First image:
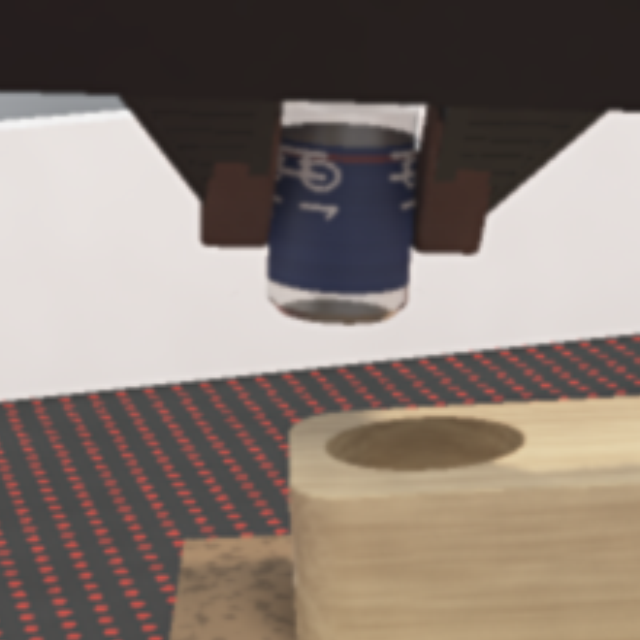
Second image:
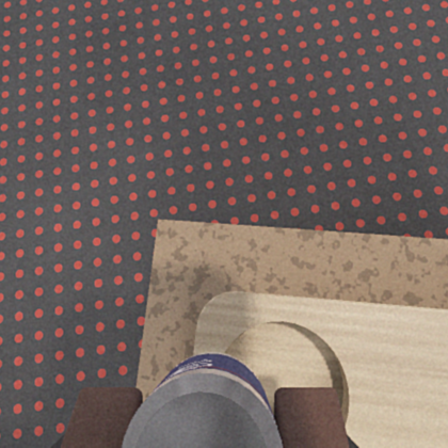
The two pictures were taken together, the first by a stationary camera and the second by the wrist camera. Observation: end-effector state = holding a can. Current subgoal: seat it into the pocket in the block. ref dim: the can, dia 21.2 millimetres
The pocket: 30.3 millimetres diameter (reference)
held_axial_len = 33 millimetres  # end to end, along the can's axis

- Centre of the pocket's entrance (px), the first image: x=425, y=442

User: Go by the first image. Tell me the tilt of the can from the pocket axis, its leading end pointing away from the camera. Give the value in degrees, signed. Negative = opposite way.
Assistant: 0
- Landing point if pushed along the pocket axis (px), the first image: x=343, y=449
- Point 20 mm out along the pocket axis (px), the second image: x=278, y=410

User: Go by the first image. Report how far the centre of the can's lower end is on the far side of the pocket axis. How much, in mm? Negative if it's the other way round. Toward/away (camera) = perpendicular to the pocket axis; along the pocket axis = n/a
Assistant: -2
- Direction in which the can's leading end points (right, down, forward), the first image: [-0.04, 0.97, 0.25]

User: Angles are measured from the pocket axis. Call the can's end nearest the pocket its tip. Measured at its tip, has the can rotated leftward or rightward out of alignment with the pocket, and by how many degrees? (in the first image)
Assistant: Leftward, 6°

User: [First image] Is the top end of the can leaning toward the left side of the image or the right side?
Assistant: Right side
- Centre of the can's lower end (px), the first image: x=336, y=311
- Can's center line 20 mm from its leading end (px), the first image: x=343, y=179

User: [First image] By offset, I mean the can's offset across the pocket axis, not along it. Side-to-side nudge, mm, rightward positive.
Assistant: 12 mm

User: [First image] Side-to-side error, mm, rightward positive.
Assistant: -12 mm
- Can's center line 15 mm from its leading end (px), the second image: x=207, y=432
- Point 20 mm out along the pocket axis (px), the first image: x=418, y=313
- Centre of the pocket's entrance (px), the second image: x=280, y=393
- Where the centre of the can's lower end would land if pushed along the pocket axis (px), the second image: x=225, y=394
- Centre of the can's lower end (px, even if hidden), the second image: x=211, y=412

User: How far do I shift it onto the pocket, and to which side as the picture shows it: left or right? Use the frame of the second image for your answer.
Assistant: 12 mm to the right

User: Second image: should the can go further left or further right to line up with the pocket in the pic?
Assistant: further right
